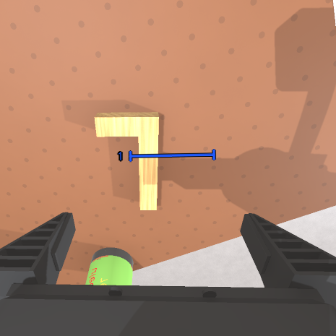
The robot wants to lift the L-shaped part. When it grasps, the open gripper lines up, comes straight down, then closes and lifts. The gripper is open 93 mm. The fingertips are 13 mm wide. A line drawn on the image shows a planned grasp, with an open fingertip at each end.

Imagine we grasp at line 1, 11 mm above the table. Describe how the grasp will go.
It's held firmly, and lifts cleanly.
